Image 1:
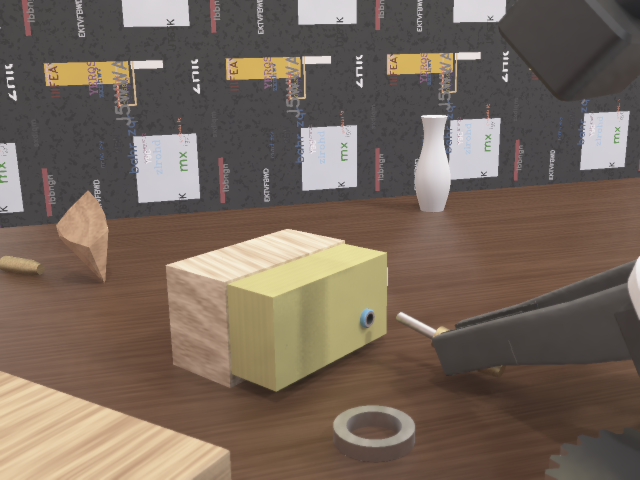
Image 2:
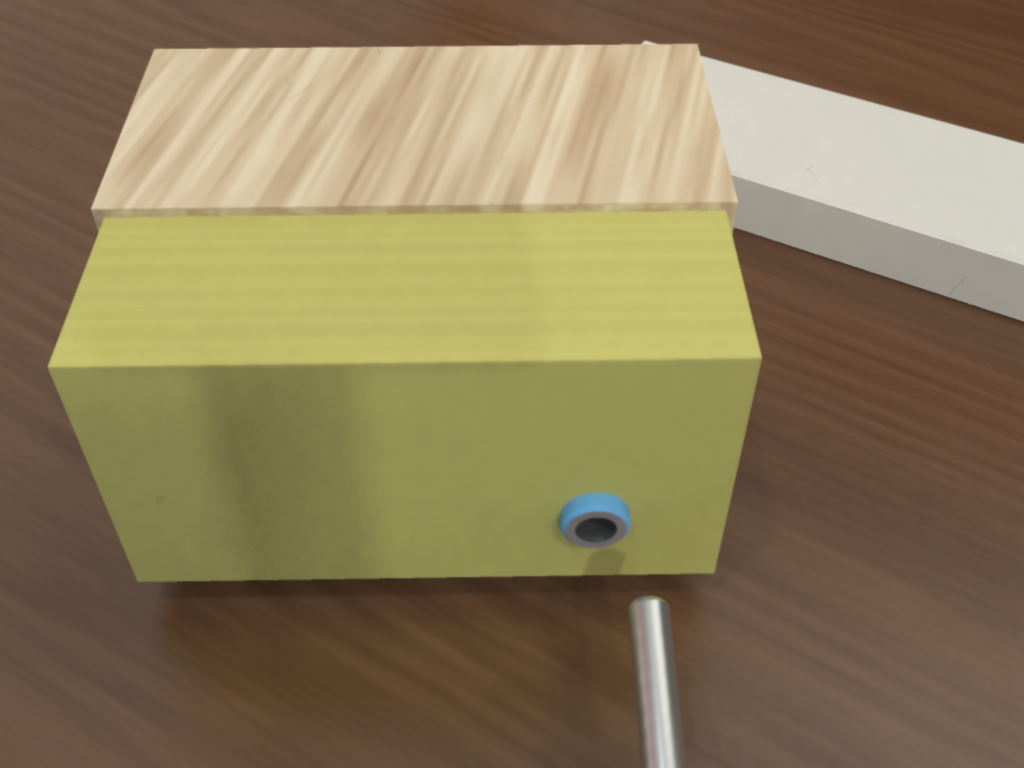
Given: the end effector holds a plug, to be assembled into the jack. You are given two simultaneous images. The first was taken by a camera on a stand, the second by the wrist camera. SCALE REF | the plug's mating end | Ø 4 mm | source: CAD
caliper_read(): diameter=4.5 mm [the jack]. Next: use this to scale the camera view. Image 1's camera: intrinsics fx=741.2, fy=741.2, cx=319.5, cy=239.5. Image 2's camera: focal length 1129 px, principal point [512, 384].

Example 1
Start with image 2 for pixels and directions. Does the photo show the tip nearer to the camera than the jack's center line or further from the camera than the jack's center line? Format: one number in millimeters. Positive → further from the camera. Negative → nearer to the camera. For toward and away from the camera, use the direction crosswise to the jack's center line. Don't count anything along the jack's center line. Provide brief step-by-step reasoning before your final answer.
Image 2: tip at [647, 601], jack at [596, 529]
Image 1: tip at [398, 316], jack at [369, 318]
Let g be the gap along the axis, d the offset away from image 2's camera, and s the offset to the right in image 2
s ≈ 4.5 mm
In image 2 it looks 7.3 mm out along the axis: 0.8 g + 0.59 d - 0.01 s = 7.3
In image 1 it looks -4.0 mm across the axis (down is positive): 0.83 d - 0.55 s = -4.0
Solving: g = 10.5 mm, d = -1.8 mm
=> -1.8
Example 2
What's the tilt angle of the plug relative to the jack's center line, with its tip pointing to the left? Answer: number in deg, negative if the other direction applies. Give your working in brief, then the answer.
Tip at [647, 601]
10 mm back along its center line: [657, 704]
If it were straight, that would be at [658, 694]
The difference has a component of 2.0 px to the left
At about 10.92 px/mm, that's 2.0 / 10.92 = 0.2 mm
Its back end leans asin(0.2 / 10) = 1° that way, so its tip points to the right
=> -1
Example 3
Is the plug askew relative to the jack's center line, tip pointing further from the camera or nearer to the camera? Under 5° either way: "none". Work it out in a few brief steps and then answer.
If it were straight, the plug would be seen about 57° from end-on
It's seen about 70° from end-on
Its back end leans 70 - 57 = 13° further from the camera, so its tip points nearer to the camera
=> Nearer
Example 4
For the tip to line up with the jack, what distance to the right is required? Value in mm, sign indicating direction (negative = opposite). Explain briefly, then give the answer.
Tip at [647, 601], jack at [596, 529]
Gap along the axis ≈ 10.5 mm
Pushed straight in, it lands at [637, 515]
Its miss has a component of 42.9 px to the right
Scale that way ≈ 9.59 px/mm
Offset = 42.9 / 9.59 = 4.5 mm
=> -4.5
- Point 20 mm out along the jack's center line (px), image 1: [413, 331]
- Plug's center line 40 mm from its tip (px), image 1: [489, 364]
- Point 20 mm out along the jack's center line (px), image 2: [610, 703]
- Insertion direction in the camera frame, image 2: [-0.02, -0.72, 0.70]
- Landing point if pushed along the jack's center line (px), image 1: [376, 310]
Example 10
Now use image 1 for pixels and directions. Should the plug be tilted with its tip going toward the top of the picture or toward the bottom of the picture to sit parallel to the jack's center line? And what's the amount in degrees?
Down, 12°
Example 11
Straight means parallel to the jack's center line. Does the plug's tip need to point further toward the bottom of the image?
Yes
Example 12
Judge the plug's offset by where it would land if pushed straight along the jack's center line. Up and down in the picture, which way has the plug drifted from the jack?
Up
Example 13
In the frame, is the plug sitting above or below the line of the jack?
Above
